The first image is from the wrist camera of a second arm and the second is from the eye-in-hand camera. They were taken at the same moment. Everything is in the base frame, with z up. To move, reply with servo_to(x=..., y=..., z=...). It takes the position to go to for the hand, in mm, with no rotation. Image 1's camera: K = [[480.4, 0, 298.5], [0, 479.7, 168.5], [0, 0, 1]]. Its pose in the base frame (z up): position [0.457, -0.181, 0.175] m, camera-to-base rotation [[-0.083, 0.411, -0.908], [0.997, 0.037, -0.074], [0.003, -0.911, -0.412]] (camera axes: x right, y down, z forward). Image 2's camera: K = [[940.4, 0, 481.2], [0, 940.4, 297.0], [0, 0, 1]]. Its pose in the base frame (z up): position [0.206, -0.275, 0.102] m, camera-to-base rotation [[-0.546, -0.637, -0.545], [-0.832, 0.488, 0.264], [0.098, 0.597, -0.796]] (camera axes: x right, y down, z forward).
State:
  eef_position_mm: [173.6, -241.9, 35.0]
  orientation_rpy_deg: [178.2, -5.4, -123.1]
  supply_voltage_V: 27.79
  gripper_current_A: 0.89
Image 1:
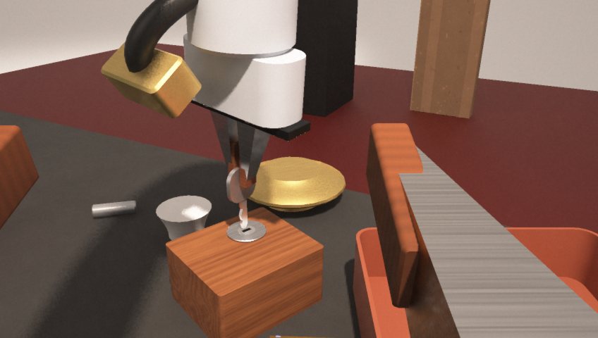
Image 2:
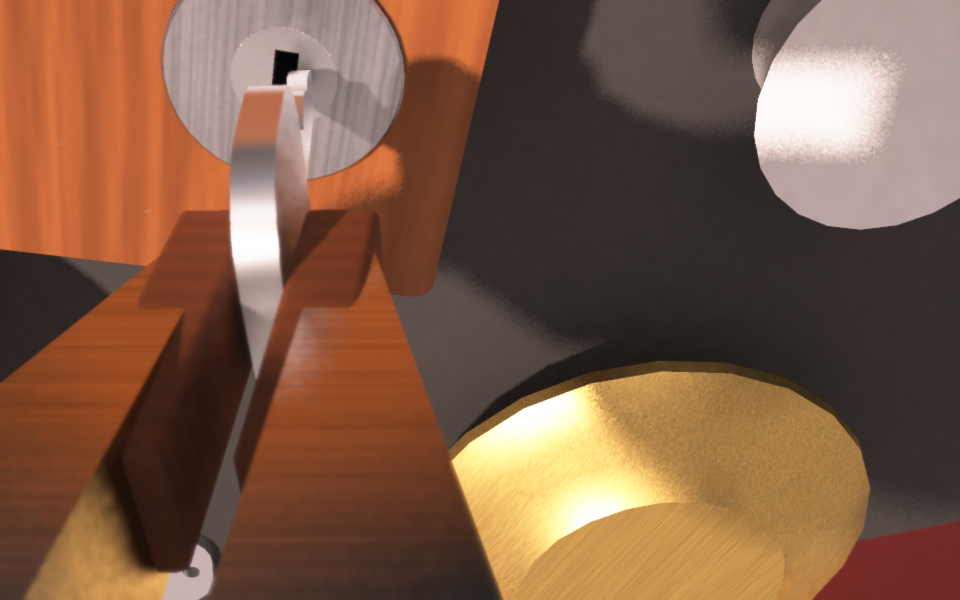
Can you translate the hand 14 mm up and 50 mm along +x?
servo_to(x=223.6, y=-241.9, z=49.0)
